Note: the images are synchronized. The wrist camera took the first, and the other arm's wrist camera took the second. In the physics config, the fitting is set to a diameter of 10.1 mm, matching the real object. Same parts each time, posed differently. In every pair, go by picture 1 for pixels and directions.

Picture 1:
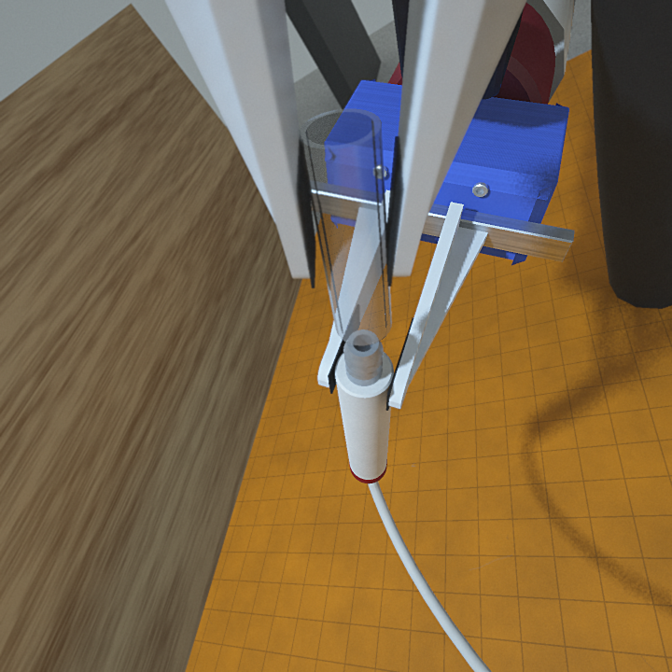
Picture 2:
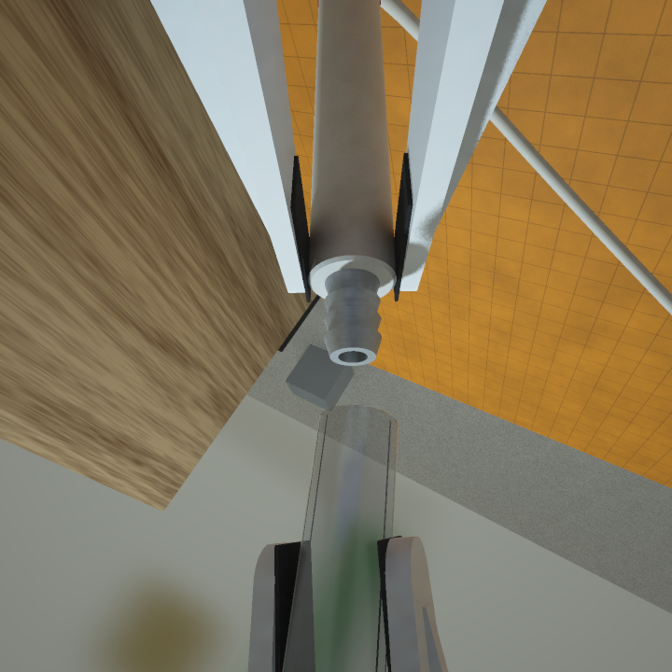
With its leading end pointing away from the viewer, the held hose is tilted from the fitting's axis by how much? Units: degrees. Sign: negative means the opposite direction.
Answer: -8.9

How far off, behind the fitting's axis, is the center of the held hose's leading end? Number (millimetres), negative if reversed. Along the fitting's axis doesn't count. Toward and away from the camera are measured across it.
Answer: -1.5

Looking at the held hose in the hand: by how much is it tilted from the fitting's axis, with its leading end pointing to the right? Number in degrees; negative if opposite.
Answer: 3.1

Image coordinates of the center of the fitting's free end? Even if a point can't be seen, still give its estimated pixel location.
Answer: [363, 342]

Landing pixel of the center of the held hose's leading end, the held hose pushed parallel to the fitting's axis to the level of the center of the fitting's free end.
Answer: [364, 348]

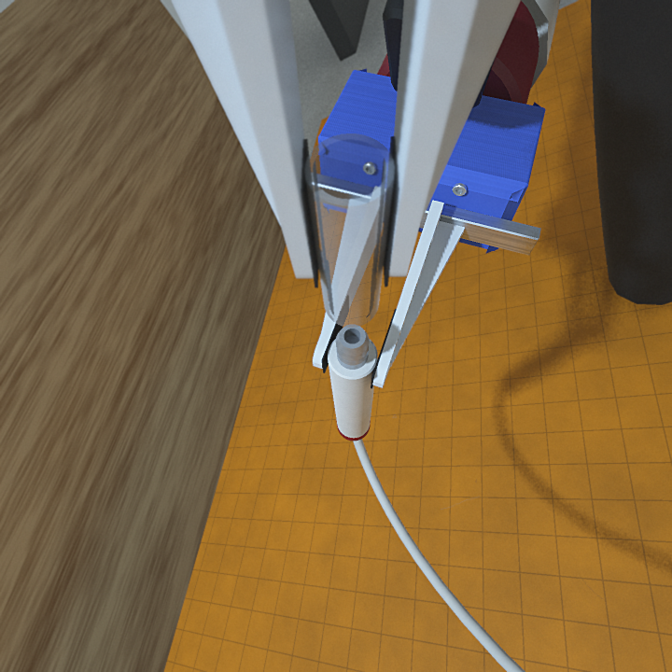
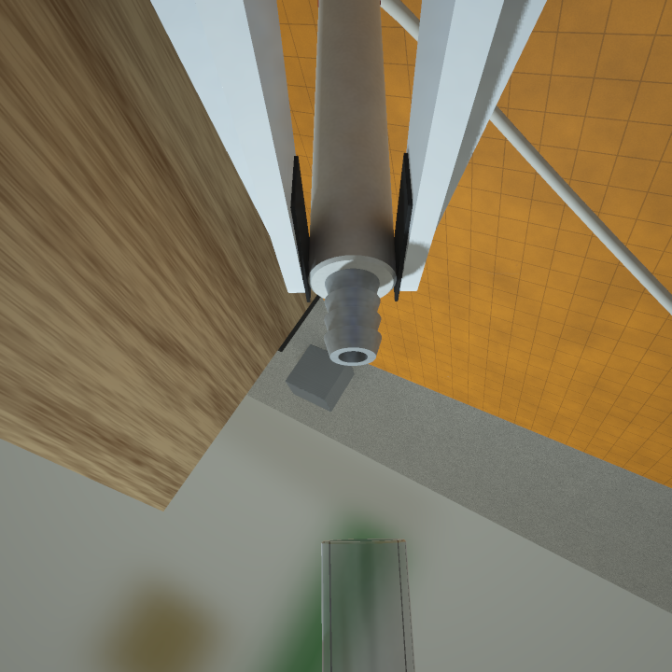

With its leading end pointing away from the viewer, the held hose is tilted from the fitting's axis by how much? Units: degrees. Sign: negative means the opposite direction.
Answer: 3.9

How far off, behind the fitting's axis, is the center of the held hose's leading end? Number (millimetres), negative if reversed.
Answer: -4.3

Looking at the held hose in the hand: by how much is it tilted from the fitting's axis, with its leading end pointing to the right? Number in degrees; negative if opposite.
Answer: 0.0

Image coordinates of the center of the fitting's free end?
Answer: [352, 336]

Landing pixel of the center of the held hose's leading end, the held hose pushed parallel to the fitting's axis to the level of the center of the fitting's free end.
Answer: [352, 349]
